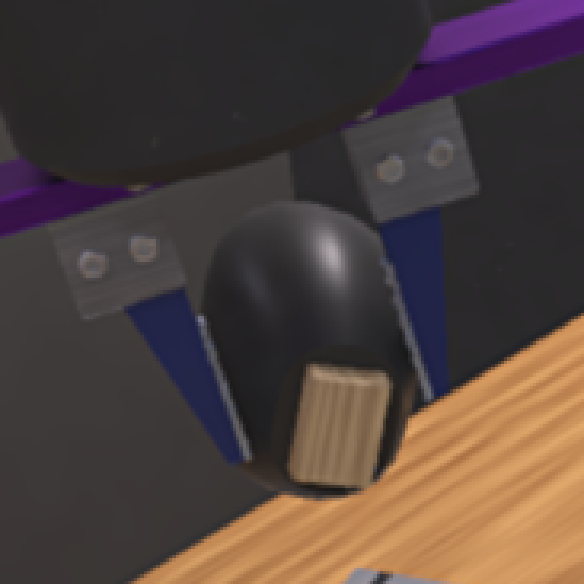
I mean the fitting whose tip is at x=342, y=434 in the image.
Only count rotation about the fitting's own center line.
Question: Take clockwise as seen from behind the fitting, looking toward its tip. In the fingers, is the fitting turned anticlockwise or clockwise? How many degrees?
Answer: 27 degrees anticlockwise
